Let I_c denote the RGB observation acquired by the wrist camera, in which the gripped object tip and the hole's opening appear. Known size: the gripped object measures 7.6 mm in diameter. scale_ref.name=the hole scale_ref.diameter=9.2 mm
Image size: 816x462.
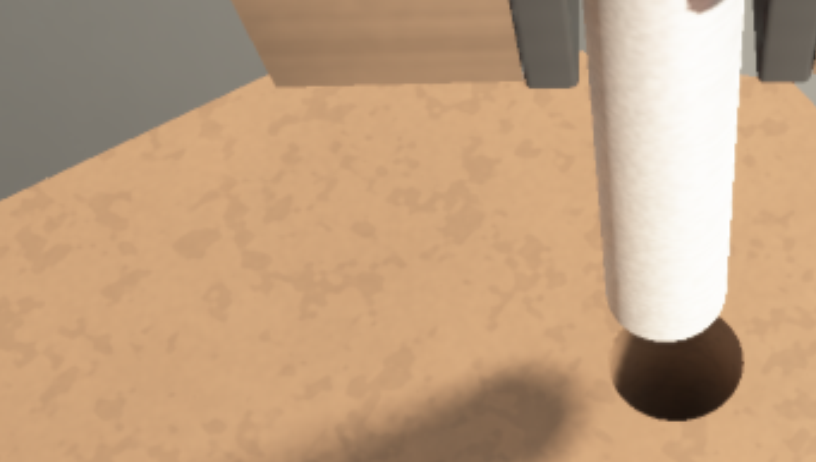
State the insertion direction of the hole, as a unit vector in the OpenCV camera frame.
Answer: [0.02, 0.52, 0.85]
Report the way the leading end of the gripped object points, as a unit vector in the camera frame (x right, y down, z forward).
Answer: [0.01, 0.53, 0.85]
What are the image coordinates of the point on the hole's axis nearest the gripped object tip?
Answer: (675, 303)
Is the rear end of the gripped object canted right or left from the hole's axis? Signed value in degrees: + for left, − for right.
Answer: 0
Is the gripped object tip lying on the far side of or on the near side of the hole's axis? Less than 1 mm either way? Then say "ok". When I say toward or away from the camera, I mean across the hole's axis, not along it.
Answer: ok
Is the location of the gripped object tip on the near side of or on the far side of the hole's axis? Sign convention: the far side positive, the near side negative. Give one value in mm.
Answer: 0.5
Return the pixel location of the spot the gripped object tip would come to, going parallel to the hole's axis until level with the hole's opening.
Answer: (666, 354)
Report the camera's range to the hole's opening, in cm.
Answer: 9.2 cm
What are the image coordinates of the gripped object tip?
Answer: (665, 297)
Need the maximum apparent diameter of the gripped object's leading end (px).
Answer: 88 px
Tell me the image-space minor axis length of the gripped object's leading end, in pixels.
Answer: 75 px
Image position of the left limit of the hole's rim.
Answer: (608, 360)
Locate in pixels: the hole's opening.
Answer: (675, 360)
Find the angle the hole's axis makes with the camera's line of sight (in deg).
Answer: 29°
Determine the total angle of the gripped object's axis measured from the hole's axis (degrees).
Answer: 0°
